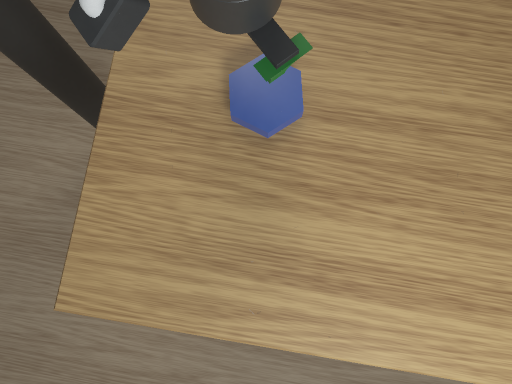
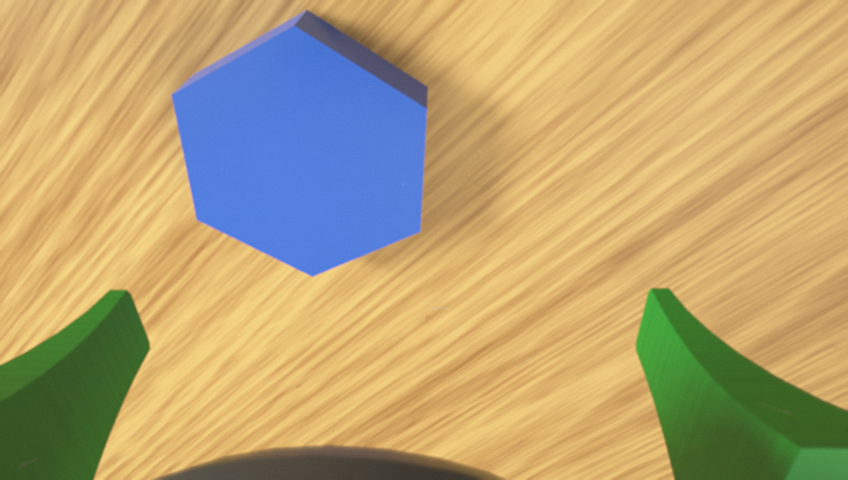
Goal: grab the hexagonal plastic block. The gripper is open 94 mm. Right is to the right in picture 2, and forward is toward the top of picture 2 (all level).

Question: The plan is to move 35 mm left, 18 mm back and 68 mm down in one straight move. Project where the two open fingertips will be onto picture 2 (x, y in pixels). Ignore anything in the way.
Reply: (139, 210) and (446, 208)

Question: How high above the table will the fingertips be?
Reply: 22 mm

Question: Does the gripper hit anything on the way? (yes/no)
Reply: no

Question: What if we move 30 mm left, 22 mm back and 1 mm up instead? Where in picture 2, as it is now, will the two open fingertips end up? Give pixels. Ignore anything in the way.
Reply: (26, 397) and (475, 399)

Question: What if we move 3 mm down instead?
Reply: (146, 308) and (637, 307)
